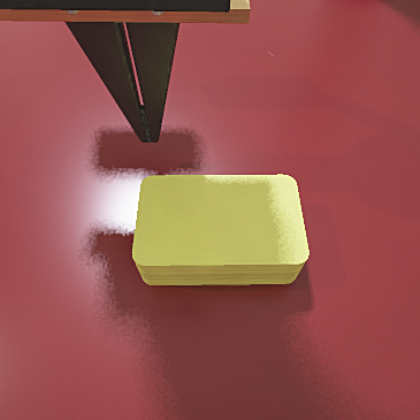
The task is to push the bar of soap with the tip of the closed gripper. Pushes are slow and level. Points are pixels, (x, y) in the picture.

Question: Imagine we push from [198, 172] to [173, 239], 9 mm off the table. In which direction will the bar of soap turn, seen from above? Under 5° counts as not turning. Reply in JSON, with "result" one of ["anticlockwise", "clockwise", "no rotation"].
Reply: {"result": "anticlockwise"}
